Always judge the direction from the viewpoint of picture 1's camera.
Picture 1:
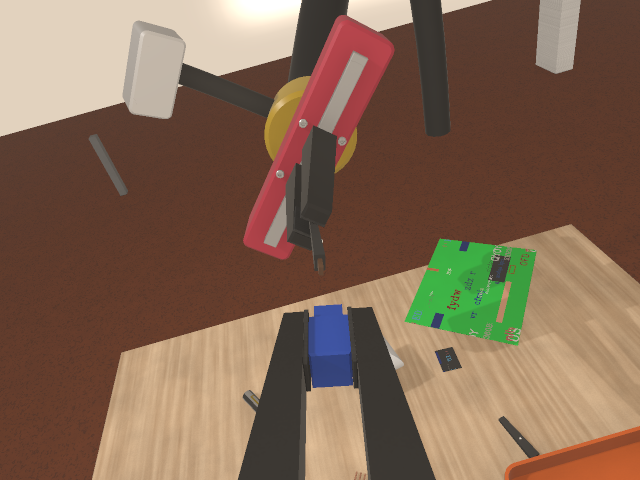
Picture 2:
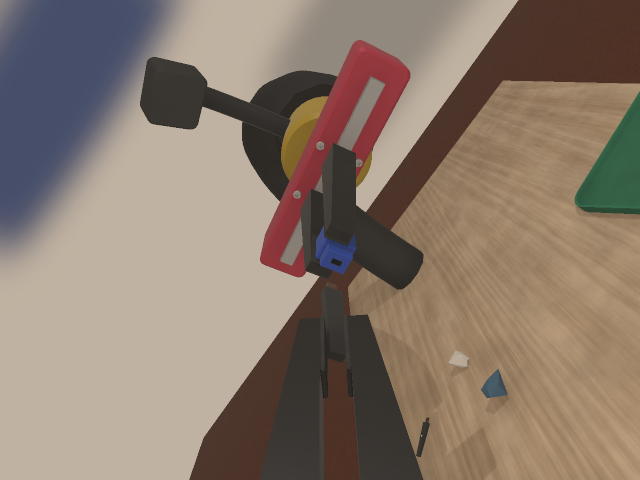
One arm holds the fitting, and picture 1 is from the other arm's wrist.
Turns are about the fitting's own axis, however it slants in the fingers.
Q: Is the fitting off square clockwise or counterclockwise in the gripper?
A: Counterclockwise
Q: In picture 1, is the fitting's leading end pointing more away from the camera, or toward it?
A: Toward
